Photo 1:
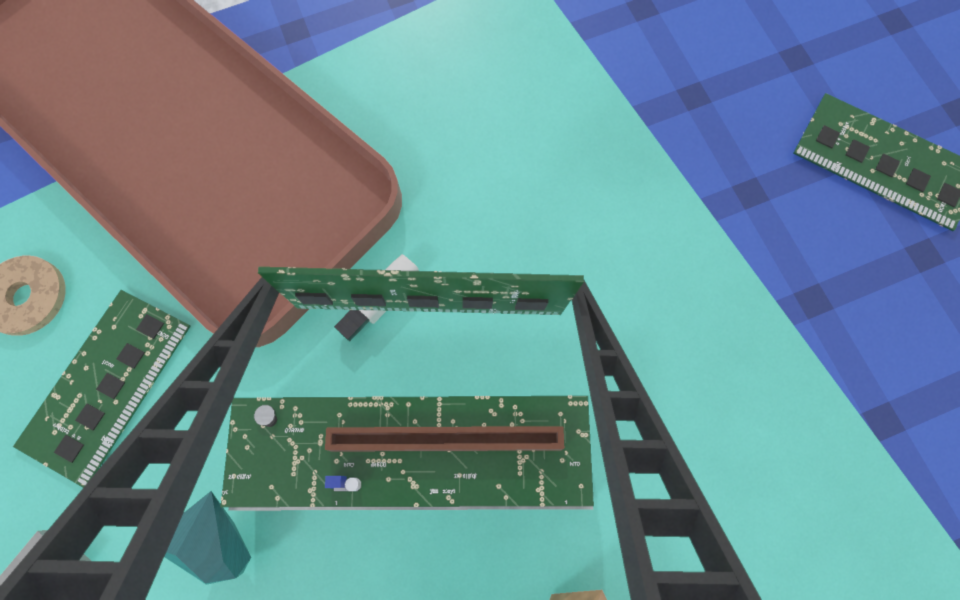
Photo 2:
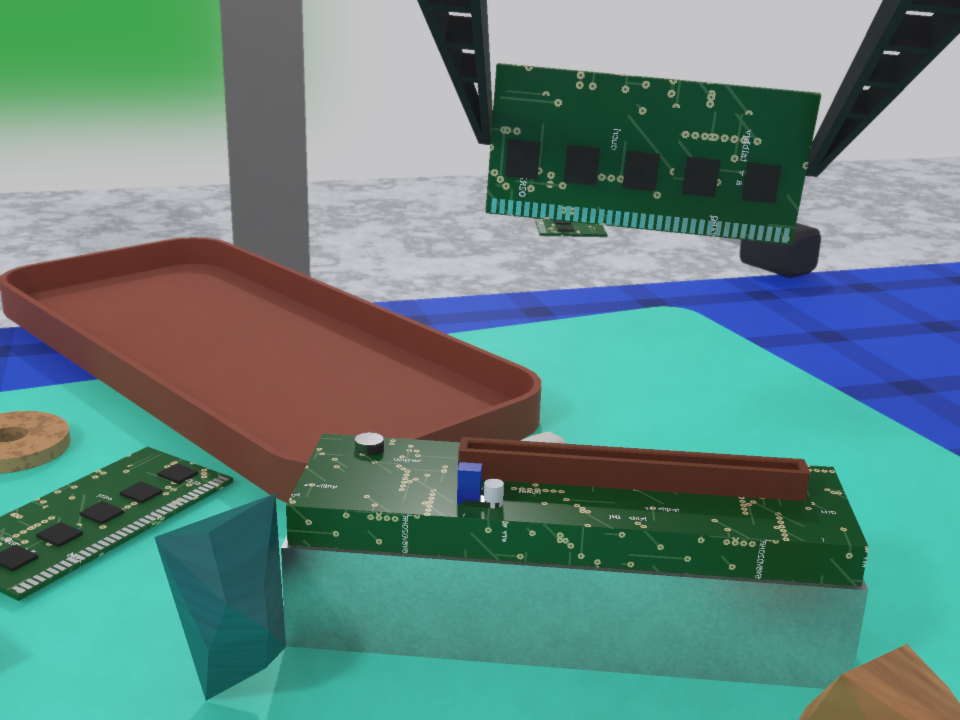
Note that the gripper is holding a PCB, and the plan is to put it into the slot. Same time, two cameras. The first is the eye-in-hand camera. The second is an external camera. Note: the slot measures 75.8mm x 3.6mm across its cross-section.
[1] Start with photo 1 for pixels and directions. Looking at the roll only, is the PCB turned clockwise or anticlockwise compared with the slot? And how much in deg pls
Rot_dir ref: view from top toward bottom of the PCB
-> clockwise, 1.3°
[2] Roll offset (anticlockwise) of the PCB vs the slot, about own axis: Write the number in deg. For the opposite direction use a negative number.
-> -1.3
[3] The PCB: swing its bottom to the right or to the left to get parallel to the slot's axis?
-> right
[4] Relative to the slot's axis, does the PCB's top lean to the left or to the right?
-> right
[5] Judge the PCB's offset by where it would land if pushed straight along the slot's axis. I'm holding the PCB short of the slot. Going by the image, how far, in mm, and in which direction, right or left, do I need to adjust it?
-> 1 mm, right
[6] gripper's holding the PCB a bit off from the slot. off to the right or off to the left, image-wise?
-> to the left
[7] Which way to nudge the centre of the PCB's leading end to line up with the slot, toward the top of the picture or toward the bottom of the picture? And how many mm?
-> down, 32 mm
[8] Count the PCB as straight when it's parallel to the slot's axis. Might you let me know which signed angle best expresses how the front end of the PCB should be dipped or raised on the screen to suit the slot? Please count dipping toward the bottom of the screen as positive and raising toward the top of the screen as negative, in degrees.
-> +3.1°
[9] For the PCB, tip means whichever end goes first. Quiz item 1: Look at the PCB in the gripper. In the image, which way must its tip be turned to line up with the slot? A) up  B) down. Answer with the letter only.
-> B
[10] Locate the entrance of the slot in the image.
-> (444, 438)
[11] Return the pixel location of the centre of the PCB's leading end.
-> (429, 309)
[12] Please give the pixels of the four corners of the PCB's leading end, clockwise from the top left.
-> (303, 303), (555, 309), (555, 315), (302, 308)
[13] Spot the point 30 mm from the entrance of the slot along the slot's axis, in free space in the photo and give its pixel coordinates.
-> (436, 429)
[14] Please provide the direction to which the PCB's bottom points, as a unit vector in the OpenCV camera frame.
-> [-0.03, 0.24, 0.97]
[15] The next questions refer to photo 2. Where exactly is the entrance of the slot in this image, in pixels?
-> (631, 454)
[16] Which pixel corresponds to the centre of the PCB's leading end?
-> (637, 228)
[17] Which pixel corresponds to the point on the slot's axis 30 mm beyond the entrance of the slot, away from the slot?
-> (642, 332)
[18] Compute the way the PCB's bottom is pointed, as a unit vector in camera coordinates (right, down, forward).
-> [-0.07, 0.90, 0.43]
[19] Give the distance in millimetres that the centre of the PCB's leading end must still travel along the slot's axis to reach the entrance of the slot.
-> 45 mm
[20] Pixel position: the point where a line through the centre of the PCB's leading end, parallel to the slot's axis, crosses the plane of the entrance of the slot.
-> (622, 399)
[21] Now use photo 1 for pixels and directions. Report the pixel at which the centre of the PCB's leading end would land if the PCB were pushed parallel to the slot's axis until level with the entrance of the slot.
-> (442, 345)
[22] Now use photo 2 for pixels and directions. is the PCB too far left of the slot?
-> yes
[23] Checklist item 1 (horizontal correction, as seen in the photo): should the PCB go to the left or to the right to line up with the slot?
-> Right
